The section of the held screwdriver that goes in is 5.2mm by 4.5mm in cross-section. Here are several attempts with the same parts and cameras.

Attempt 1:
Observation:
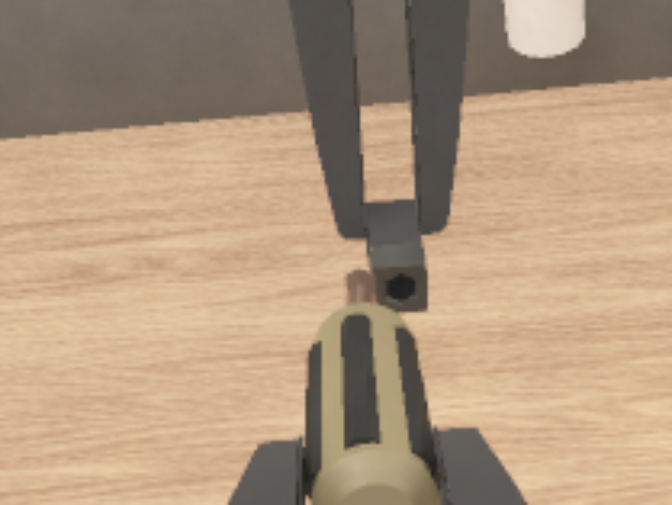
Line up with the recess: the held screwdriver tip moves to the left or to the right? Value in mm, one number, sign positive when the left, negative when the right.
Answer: -7
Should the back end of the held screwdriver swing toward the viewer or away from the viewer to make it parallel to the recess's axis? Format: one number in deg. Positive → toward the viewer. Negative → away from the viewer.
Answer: -14
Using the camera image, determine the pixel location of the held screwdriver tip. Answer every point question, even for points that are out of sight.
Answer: [359, 281]
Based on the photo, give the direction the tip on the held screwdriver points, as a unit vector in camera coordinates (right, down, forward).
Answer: [-0.10, -0.35, 0.93]

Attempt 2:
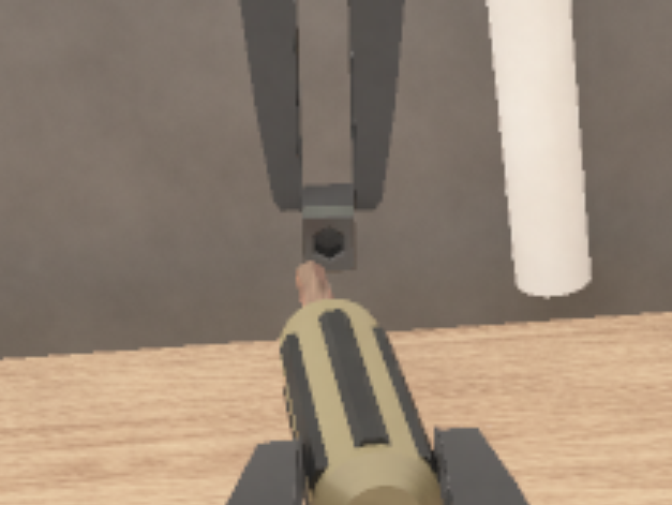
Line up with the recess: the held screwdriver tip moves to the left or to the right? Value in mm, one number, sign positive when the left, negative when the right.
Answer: -3
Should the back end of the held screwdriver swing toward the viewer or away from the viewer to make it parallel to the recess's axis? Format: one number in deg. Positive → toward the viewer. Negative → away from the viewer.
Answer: 1
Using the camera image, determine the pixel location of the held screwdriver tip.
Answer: [309, 273]
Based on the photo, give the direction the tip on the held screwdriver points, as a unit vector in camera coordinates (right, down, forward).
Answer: [-0.20, -0.37, 0.91]

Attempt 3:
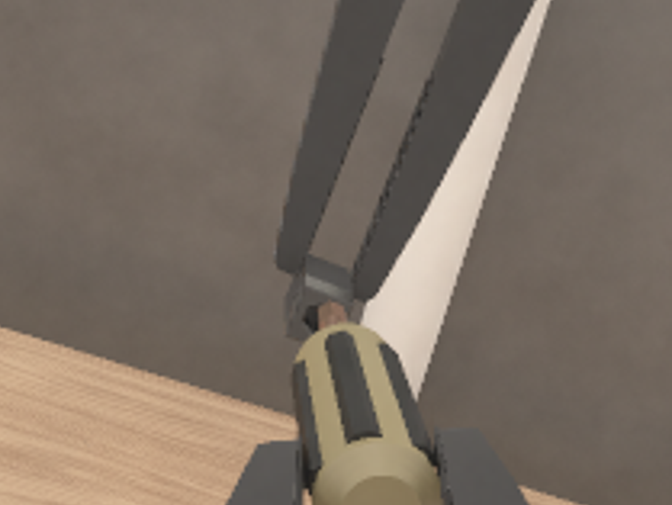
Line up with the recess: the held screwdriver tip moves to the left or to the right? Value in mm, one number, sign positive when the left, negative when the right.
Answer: 2
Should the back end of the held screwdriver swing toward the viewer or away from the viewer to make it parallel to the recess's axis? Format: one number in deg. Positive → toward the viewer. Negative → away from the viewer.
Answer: -2
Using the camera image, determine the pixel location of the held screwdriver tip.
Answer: [330, 314]
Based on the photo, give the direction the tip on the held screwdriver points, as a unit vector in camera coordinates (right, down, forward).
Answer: [-0.16, -0.28, 0.95]

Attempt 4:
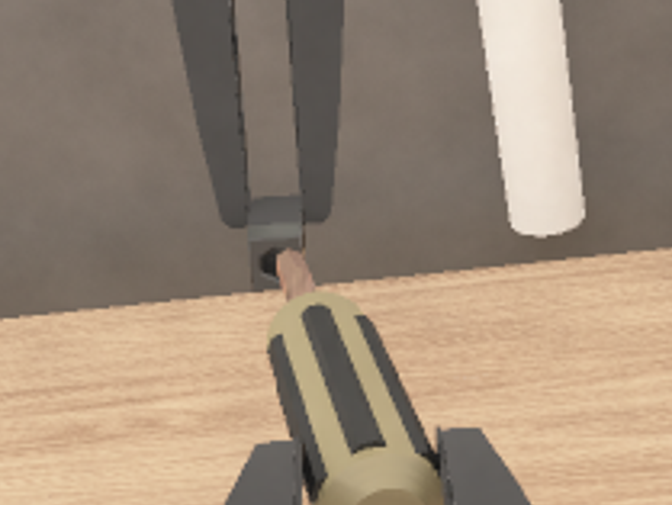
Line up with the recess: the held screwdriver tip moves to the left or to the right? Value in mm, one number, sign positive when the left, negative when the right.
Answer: 2
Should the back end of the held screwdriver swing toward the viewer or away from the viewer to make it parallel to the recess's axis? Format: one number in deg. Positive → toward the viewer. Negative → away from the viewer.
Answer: -1
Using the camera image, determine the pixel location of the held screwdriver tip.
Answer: [289, 261]
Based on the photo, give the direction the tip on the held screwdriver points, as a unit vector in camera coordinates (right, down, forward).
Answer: [-0.24, -0.39, 0.89]

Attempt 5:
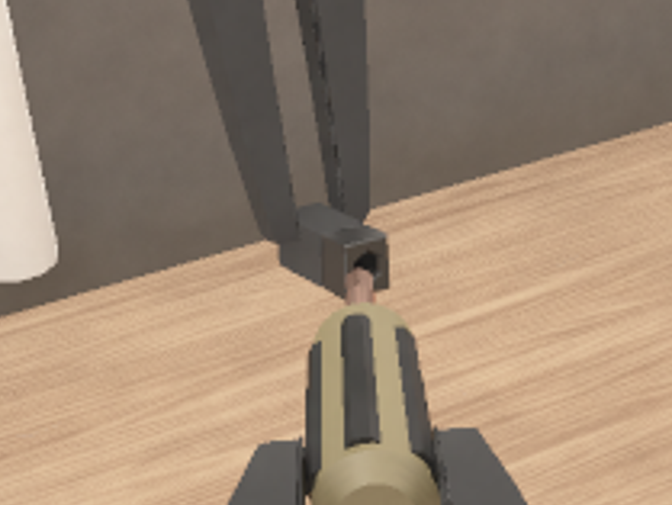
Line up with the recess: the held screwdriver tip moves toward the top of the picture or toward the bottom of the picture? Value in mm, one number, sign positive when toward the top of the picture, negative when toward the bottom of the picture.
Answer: 3
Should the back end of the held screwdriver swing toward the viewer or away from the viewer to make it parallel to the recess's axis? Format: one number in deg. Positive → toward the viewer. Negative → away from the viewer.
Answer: -28
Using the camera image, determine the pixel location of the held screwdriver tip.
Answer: [359, 281]
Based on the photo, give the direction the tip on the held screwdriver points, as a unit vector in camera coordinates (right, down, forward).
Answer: [-0.10, -0.35, 0.93]

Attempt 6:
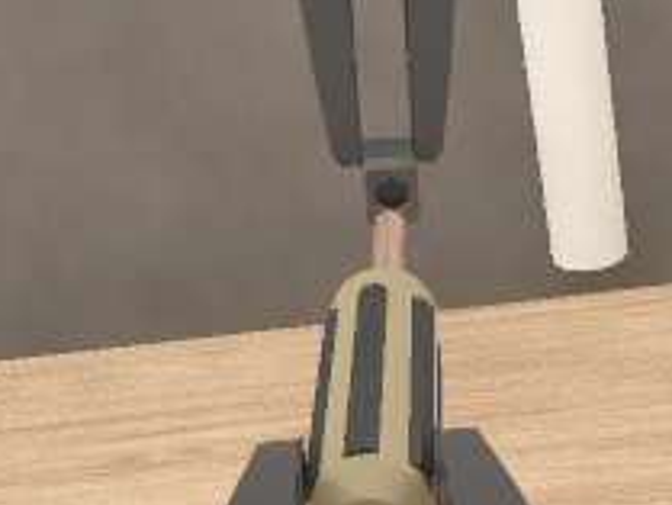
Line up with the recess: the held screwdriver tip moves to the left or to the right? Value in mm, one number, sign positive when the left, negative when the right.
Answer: -1
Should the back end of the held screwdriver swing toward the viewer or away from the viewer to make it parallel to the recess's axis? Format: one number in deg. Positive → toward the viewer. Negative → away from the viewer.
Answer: 7
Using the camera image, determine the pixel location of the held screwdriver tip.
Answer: [389, 222]
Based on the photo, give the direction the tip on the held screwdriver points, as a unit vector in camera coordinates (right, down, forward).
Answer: [-0.03, -0.48, 0.88]

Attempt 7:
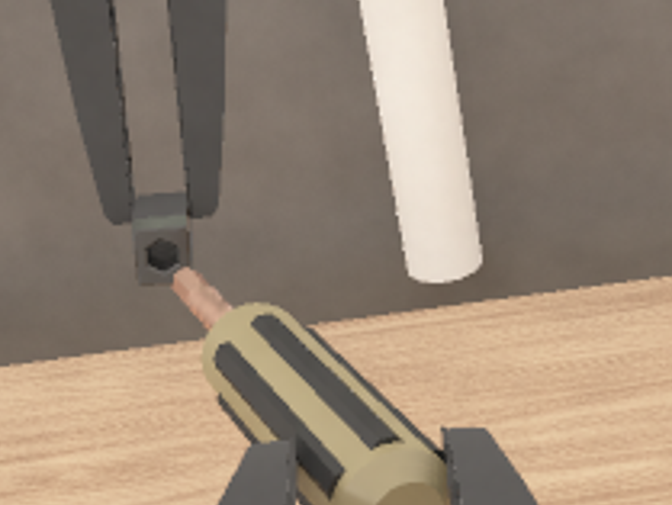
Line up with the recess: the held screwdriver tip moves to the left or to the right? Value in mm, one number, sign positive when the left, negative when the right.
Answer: 4
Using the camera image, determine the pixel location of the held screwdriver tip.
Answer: [185, 280]
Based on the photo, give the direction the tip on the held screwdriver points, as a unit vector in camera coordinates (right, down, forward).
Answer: [-0.45, -0.35, 0.82]
